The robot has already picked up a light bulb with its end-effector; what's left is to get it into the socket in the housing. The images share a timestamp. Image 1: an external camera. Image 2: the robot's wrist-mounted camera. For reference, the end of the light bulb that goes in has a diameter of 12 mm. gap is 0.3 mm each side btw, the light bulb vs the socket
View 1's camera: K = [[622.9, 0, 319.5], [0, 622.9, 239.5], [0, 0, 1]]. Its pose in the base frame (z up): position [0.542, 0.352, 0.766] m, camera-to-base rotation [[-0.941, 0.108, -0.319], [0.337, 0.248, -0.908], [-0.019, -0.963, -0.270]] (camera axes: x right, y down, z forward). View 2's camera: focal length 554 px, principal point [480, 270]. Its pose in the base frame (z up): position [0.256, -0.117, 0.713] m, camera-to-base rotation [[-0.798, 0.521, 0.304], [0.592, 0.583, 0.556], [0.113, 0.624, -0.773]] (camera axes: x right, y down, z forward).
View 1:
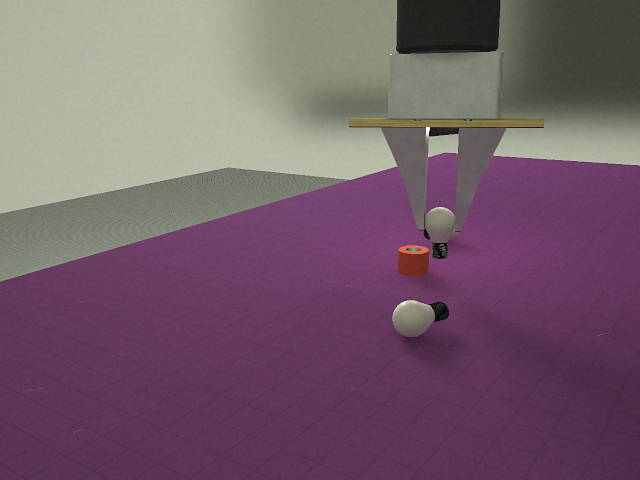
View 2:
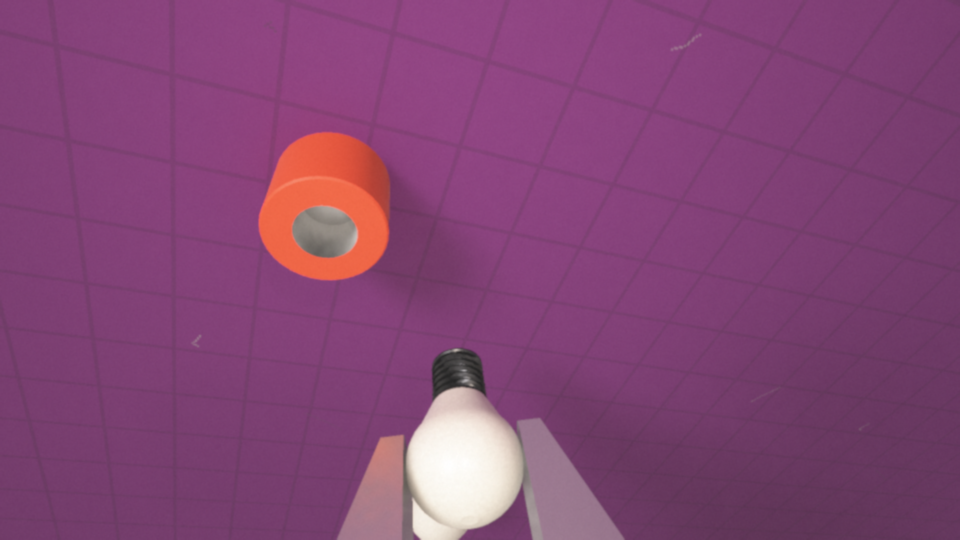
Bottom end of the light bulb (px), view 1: [439, 256]
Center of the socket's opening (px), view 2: [325, 232]
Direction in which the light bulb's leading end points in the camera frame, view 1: [0.03, 0.97, 0.24]
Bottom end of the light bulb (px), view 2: [456, 364]
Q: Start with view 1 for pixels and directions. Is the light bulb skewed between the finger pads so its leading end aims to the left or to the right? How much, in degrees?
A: Right, 1°
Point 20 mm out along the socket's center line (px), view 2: [312, 300]
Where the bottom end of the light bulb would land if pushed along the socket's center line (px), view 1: [439, 264]
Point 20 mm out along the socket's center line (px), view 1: [414, 225]
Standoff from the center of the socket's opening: 6.1 mm
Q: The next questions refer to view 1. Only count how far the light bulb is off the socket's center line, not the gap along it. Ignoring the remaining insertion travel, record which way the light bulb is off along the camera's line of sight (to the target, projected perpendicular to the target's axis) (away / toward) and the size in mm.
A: Toward, 37.6 mm
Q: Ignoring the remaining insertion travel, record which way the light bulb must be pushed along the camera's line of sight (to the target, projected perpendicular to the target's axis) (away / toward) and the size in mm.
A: Away, 37.6 mm
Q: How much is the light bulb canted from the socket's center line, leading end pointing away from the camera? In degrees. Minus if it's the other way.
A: -1
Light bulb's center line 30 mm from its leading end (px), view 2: [466, 482]
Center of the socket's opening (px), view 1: [413, 249]
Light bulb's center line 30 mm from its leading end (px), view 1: [440, 217]
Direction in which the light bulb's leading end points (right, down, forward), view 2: [-0.09, -0.61, 0.79]
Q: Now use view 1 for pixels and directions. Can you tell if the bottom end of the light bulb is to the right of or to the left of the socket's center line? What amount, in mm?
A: Right, 20.1 mm
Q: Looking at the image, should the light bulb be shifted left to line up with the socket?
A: Yes
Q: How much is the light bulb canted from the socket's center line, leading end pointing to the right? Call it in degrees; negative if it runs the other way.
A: +1
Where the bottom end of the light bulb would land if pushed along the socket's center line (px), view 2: [454, 345]
